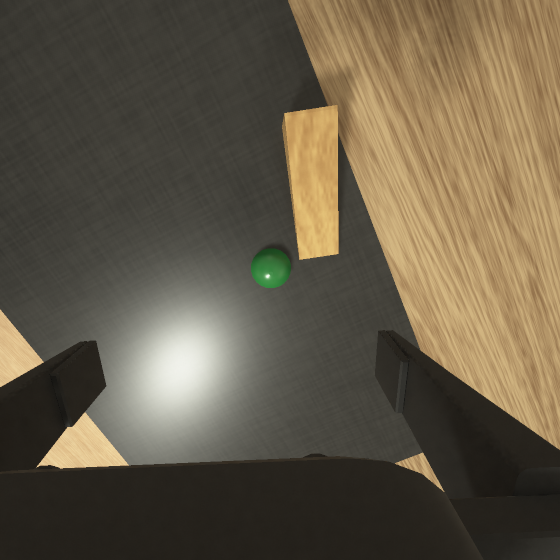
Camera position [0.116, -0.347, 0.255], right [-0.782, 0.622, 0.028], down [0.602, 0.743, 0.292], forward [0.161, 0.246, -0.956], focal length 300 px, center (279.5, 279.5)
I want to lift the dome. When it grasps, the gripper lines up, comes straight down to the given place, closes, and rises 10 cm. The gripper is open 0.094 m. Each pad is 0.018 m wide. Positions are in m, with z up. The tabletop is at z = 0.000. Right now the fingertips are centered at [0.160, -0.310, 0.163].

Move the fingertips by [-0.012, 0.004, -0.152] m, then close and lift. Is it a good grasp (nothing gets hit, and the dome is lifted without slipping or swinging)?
No.
